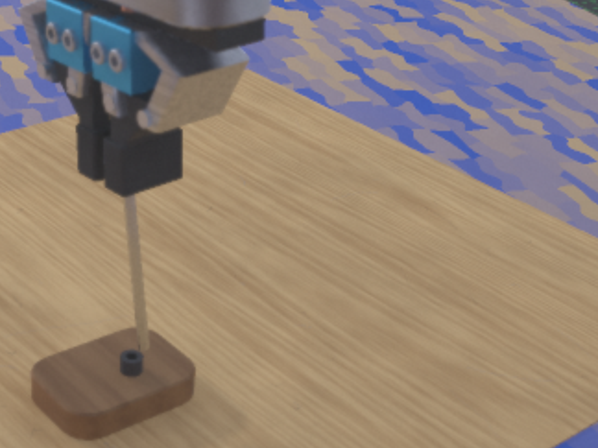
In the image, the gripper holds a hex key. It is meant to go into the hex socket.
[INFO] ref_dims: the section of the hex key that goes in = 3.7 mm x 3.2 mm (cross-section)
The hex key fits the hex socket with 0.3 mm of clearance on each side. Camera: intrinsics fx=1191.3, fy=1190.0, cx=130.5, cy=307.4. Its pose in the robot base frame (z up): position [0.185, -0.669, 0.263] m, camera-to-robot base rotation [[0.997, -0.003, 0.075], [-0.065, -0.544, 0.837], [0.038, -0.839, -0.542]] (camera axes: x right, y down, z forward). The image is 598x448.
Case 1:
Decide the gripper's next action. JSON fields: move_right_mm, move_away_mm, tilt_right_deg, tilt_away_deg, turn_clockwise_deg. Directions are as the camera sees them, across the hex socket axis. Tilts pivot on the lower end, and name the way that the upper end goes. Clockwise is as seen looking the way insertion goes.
{"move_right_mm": -3.6, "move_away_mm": 0.0, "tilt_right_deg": 7, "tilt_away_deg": 0, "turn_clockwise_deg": -12}
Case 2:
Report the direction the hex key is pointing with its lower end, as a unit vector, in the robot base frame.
[0.12, -0.02, -0.99]
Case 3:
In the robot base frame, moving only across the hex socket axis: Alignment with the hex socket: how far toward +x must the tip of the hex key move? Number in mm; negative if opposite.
-3.6
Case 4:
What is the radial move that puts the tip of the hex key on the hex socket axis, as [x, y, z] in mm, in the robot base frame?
[-3.6, 0.4, 0.0]
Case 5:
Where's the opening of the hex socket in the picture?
[131, 356]
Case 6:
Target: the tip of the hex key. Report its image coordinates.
[144, 348]
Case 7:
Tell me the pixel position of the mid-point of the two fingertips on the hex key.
[130, 175]
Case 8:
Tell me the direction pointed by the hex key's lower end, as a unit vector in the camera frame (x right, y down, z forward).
[0.09, 0.84, 0.53]
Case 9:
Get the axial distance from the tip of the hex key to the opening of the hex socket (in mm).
3.2
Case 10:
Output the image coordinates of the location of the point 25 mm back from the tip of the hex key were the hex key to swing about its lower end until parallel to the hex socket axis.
[147, 280]
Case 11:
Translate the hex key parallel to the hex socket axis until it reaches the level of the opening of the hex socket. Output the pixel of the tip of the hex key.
[143, 356]
